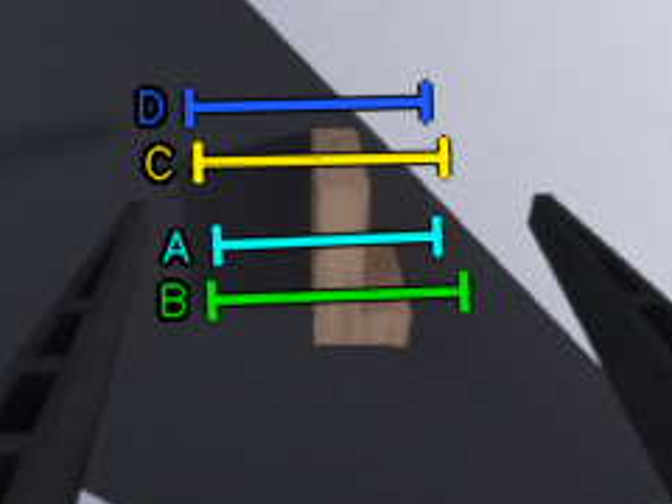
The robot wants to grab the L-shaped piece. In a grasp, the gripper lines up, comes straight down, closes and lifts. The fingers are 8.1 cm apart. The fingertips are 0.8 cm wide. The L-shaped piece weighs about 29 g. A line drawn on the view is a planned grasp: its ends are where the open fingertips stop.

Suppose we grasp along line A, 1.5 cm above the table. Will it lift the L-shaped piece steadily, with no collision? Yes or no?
Yes
